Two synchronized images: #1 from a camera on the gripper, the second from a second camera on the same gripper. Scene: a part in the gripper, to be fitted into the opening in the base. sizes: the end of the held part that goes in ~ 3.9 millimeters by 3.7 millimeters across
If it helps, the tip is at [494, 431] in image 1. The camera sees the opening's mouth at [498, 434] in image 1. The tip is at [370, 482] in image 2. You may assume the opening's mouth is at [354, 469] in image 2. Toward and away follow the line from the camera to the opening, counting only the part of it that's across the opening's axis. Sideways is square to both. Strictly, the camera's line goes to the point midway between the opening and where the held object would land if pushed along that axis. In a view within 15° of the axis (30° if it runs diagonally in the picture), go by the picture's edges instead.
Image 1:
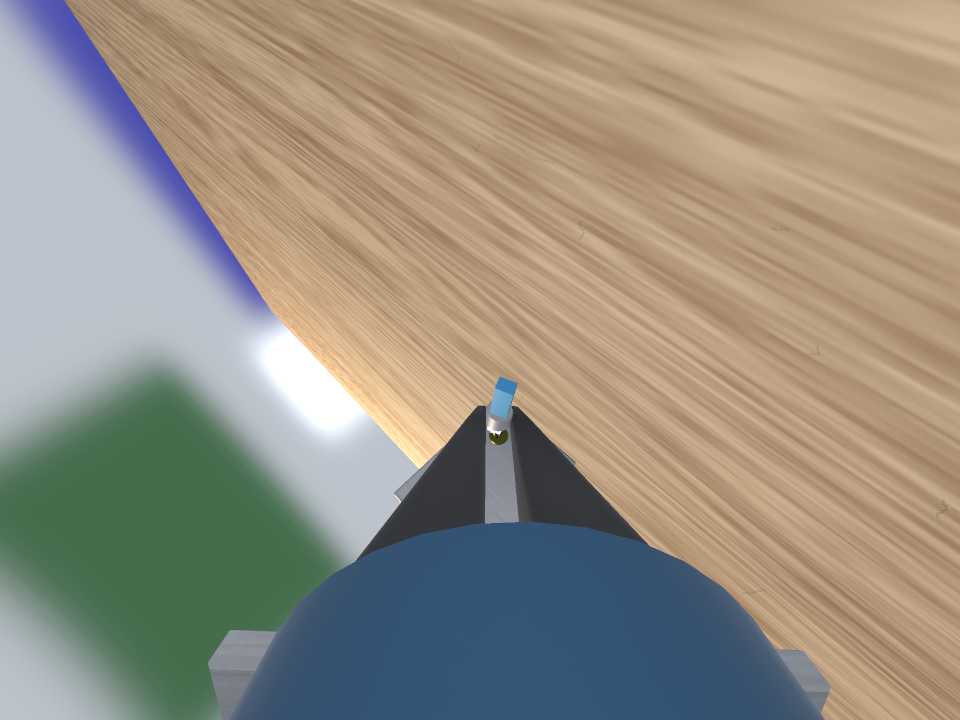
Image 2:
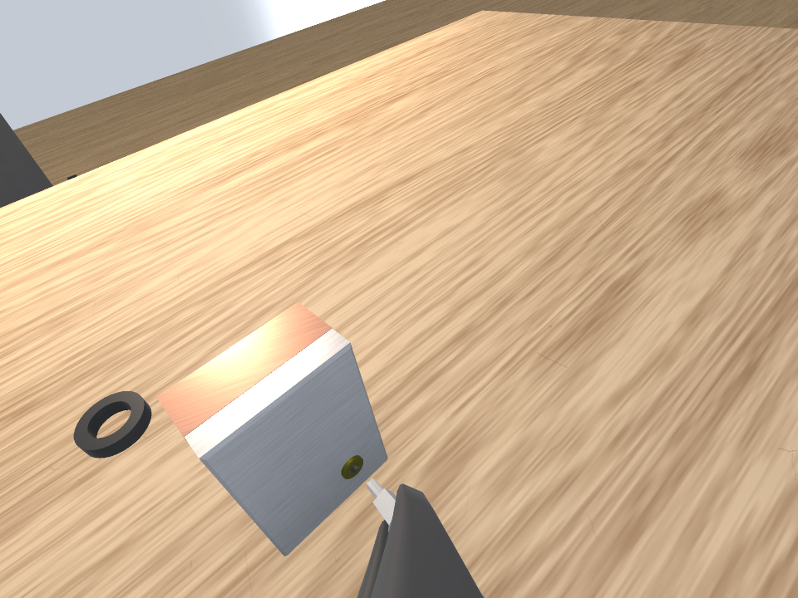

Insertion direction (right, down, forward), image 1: [-0.02, 0.55, 0.84]
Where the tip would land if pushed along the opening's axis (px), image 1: [493, 439]
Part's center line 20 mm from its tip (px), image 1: [498, 416]
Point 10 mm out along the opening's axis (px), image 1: [500, 425]

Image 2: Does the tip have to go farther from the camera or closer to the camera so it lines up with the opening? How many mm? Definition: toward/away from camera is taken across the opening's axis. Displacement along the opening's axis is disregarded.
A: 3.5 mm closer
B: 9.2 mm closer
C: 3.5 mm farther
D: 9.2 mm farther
C

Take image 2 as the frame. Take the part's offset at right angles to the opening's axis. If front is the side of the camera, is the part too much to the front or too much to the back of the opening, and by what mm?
Too much to the front, 3.5 mm.
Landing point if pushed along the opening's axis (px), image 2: [352, 463]
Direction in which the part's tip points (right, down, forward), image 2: [-0.61, -0.42, 0.67]
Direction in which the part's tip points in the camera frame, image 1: [-0.04, 0.46, 0.89]

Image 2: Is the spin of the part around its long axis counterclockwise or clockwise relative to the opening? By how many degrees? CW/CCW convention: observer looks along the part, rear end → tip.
Hard to tell from this view: somewhere between 12 degrees counterclockwise and 41 degrees counterclockwise. A closer look or another angle would help.
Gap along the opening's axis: 9.6 mm

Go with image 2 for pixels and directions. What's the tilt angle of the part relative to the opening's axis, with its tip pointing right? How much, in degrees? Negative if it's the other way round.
4

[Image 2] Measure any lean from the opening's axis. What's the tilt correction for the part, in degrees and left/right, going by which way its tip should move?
4° left
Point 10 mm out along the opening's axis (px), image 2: [373, 488]

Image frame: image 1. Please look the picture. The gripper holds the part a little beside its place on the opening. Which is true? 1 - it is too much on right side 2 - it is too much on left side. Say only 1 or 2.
2

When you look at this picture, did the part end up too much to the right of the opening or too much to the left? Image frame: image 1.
left
